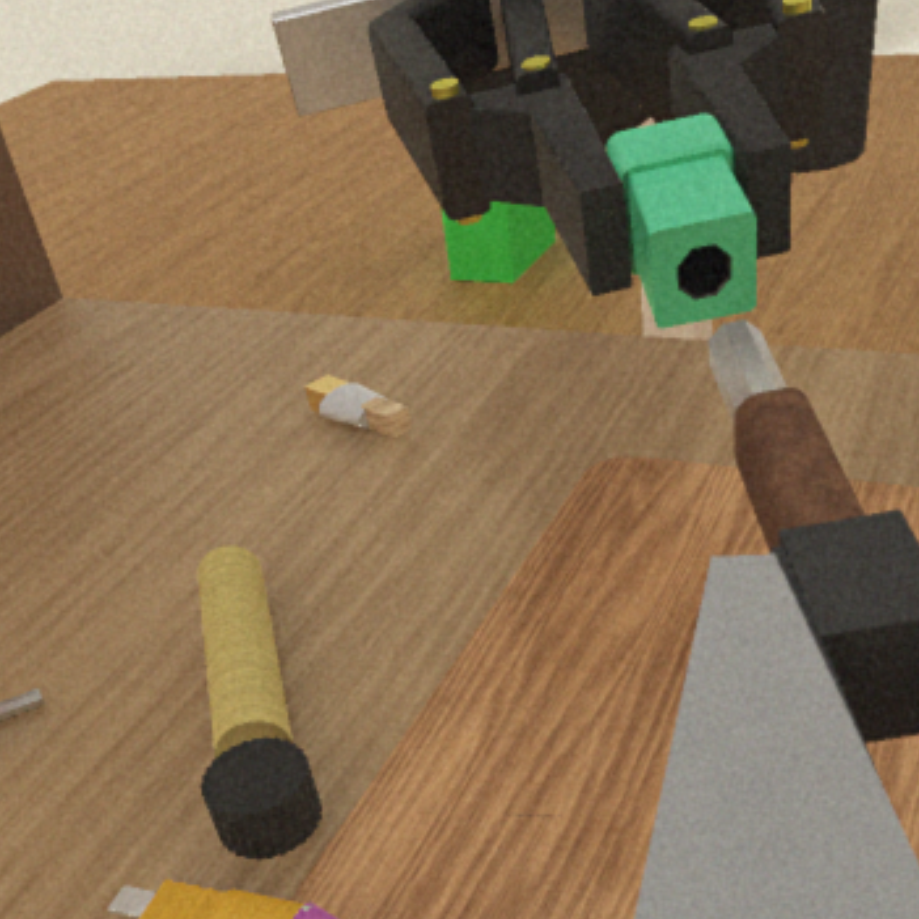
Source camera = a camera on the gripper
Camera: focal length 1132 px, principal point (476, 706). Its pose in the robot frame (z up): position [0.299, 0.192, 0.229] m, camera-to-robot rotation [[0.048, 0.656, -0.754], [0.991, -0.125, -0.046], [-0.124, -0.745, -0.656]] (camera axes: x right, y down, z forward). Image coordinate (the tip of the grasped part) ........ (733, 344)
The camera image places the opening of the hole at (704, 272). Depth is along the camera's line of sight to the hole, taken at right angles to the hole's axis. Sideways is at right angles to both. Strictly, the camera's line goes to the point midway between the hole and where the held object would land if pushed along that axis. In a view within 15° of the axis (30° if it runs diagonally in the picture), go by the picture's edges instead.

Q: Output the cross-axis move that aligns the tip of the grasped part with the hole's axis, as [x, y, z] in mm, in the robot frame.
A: [-0.4, 2.4, -5.0]
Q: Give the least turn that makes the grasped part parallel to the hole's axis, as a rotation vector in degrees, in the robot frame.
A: [0, 0, 0]
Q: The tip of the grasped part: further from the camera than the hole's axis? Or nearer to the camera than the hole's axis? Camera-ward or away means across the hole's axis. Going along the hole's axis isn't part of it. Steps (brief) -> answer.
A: Tip at (733, 344), hole at (704, 272)
Gap along the axis ≈ 27.5 mm
Pushed straight in, it lands at (686, 237)
Its miss has a component of 39.6 px nearer to the camera
Scale that way ≈ 7.13 px/mm
Offset = 39.6 / 7.13 = 5.6 mm
Answer: Nearer
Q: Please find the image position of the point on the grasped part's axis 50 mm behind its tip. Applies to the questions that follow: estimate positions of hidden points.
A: (868, 656)
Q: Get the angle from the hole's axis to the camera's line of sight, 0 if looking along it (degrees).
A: 29 degrees
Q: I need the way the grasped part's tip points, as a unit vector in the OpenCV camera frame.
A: [-0.06, -0.72, 0.69]
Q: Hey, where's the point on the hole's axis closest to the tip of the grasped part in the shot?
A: (752, 382)
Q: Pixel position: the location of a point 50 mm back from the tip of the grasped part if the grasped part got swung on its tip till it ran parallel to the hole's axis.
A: (868, 656)
